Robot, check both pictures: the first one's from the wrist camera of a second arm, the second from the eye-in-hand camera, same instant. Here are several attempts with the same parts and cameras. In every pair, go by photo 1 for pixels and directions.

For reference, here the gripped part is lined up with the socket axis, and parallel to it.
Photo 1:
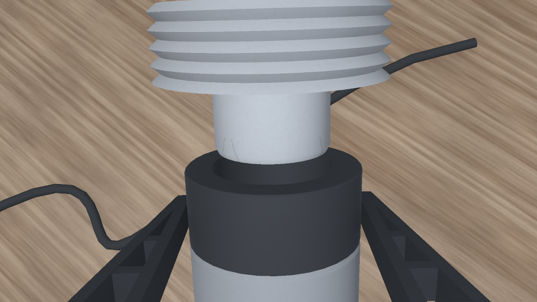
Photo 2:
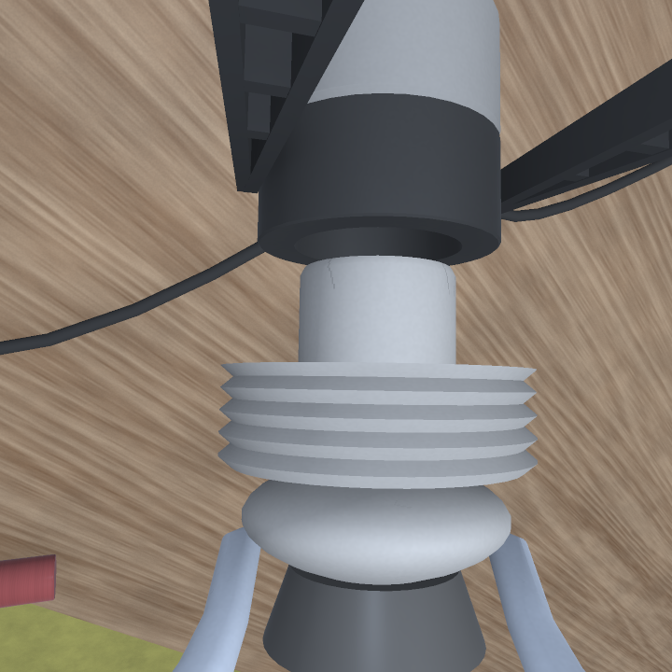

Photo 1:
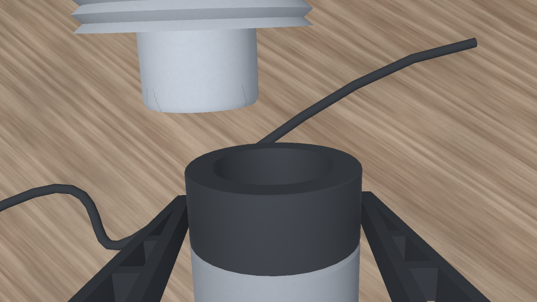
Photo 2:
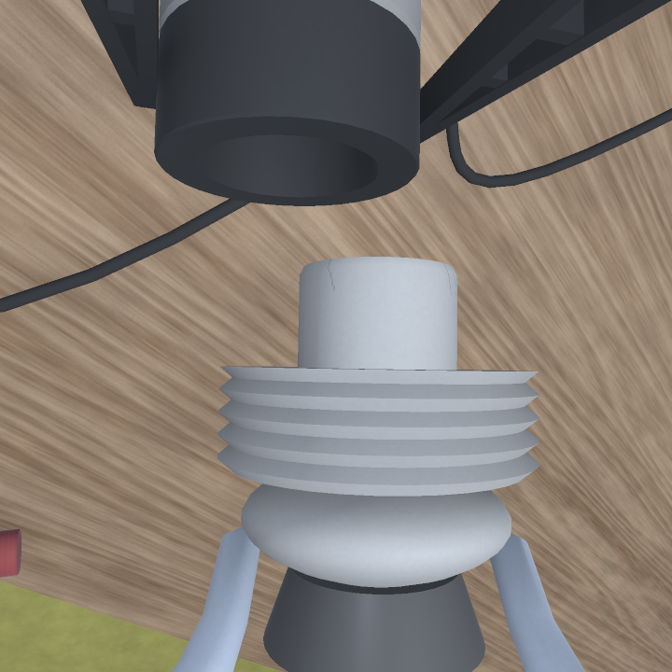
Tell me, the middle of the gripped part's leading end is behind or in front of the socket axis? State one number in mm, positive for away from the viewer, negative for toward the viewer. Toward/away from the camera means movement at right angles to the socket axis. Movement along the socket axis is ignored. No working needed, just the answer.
4.5
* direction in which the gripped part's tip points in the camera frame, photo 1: [0.03, 0.96, 0.27]
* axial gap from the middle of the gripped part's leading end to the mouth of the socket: 16.1 mm

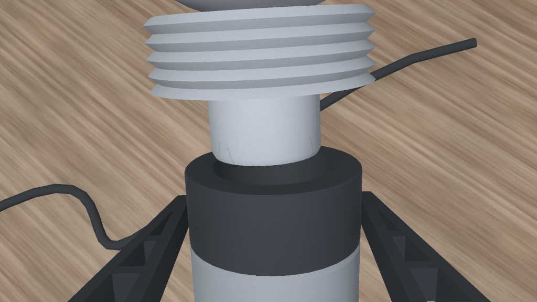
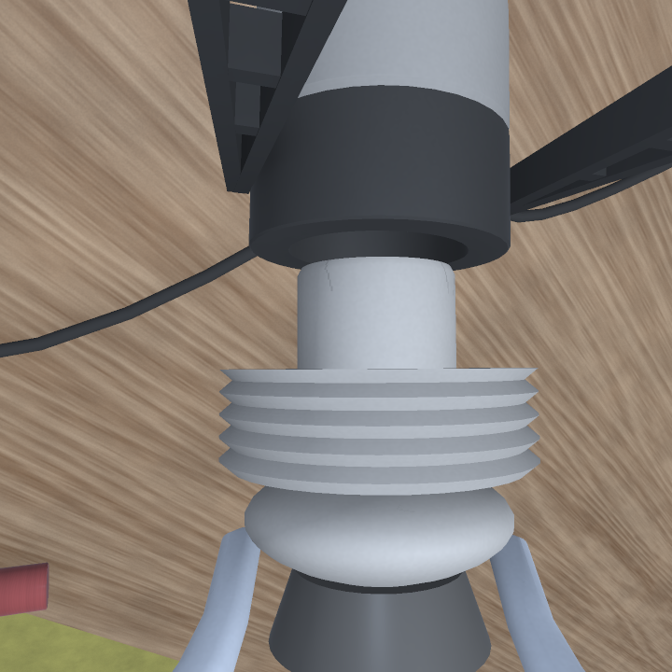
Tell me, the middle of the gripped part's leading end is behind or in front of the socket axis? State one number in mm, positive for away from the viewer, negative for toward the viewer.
5.8
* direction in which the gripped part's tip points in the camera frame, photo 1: [0.06, 0.96, 0.26]
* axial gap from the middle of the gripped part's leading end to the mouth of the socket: 1.9 mm

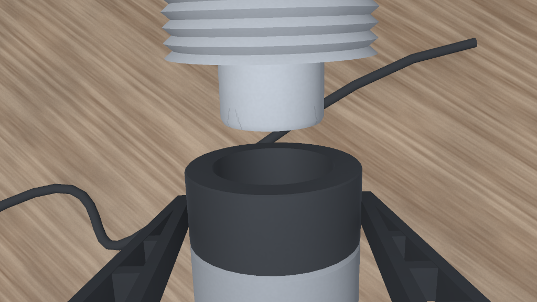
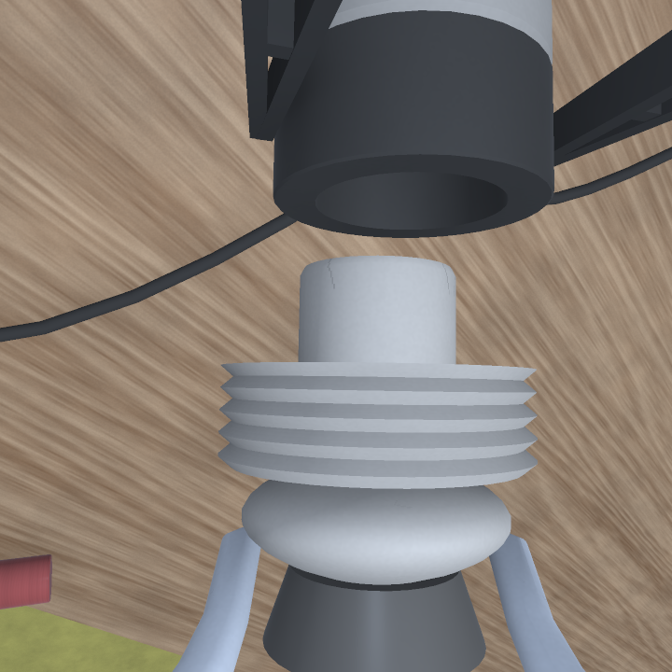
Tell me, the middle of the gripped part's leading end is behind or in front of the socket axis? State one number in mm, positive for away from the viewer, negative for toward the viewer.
15.6
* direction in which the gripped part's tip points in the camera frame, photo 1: [0.03, 0.96, 0.28]
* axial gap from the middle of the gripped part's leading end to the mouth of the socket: 8.5 mm

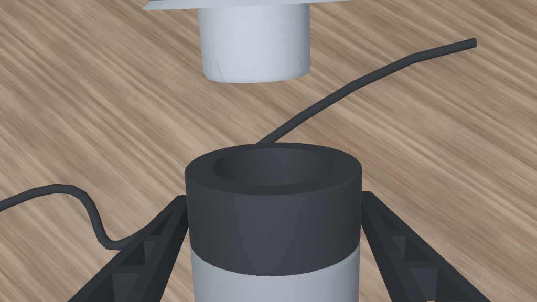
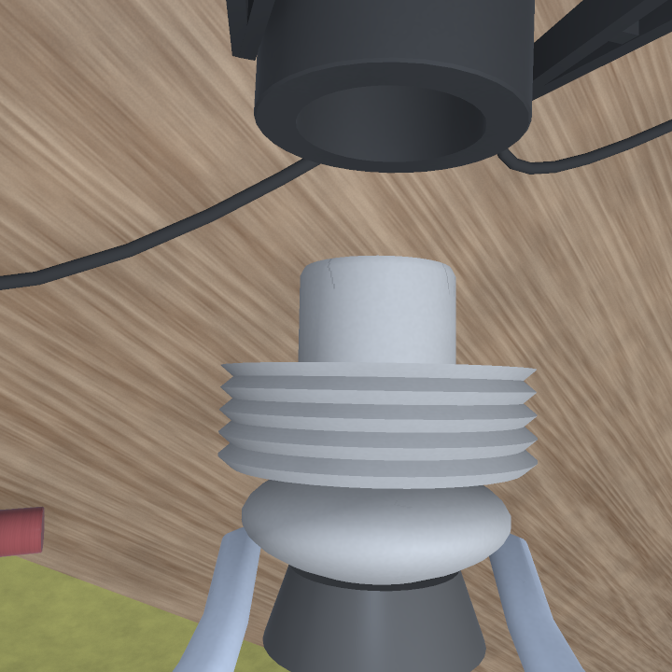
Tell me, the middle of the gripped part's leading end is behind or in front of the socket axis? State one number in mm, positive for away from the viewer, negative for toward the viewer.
14.2
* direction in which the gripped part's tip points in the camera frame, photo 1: [0.05, 0.95, 0.32]
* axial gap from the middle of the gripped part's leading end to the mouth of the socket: 21.9 mm
